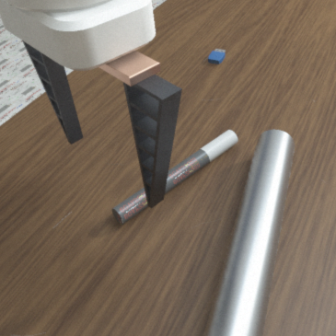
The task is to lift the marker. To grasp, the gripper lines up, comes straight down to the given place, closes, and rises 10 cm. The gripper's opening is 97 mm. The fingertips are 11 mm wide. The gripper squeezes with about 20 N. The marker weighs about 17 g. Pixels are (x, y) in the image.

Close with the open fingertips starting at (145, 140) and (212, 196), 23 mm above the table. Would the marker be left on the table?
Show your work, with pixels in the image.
Way in: clear.
Between the pads: nothing. They close 7 mm short of it.
Answer: Yes
